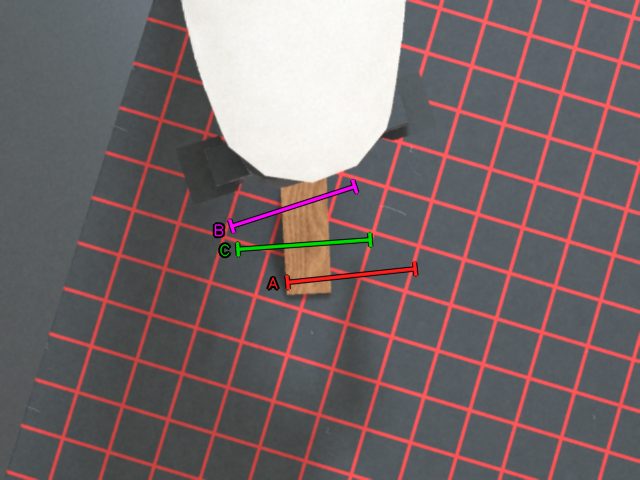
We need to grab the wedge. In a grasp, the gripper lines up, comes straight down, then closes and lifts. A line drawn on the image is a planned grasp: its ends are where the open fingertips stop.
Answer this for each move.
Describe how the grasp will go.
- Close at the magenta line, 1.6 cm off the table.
It's held firmly, and lifts cleanly.
